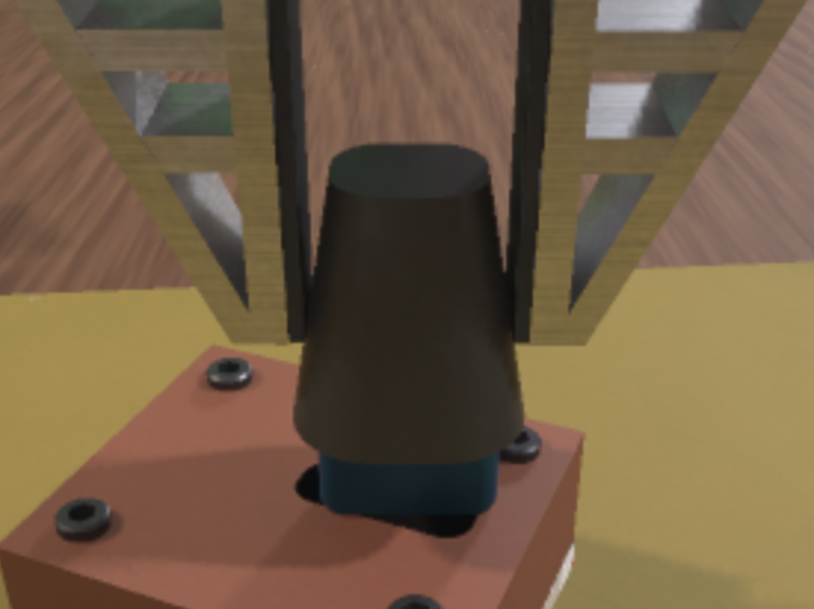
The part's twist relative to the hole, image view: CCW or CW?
CCW

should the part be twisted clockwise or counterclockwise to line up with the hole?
clockwise

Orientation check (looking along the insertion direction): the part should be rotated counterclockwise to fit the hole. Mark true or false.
False

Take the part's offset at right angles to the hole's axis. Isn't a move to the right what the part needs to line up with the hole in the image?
No

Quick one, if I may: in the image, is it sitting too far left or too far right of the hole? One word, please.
right

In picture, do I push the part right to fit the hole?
No
